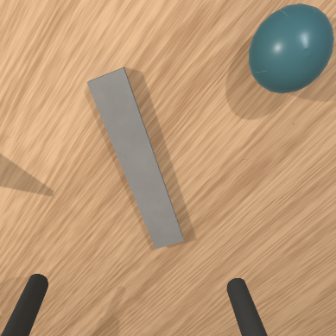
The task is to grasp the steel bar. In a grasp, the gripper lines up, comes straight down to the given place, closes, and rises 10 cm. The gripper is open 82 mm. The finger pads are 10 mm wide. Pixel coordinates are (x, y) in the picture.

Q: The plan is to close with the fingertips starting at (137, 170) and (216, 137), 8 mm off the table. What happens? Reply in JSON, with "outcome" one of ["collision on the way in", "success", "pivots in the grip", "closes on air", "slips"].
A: {"outcome": "collision on the way in"}
